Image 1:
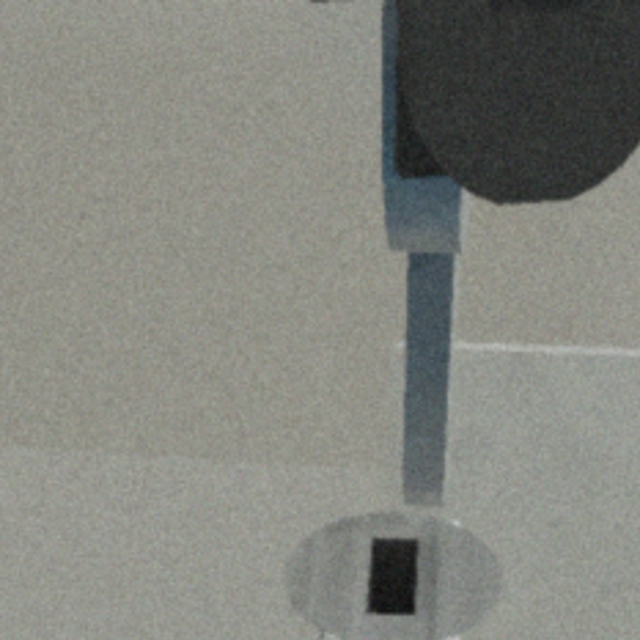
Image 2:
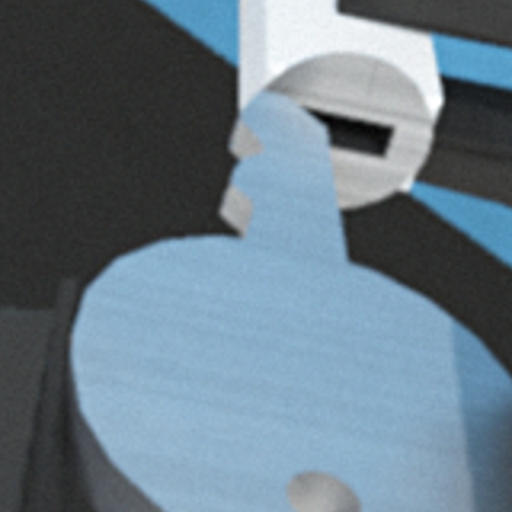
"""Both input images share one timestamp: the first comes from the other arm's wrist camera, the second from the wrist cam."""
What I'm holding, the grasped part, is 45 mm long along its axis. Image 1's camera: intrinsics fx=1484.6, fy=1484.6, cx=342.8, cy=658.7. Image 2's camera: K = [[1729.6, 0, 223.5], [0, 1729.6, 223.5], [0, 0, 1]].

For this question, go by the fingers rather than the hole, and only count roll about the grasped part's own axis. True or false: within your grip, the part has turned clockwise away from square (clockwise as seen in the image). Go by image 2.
True

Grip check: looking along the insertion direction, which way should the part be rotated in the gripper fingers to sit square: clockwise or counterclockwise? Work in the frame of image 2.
Counterclockwise

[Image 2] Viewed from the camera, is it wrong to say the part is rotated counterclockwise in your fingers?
Yes

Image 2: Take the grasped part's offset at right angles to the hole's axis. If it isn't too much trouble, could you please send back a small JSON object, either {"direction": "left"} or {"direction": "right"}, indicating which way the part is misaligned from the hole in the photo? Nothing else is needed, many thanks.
{"direction": "left"}

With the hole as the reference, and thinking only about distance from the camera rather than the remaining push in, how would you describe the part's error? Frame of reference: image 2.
Closer to the camera than the target

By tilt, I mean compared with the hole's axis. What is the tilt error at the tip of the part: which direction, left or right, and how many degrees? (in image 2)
Left, 2°

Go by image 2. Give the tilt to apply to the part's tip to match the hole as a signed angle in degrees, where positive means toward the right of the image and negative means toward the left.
+2°

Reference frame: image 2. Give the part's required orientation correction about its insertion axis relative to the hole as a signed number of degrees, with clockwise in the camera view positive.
-3°
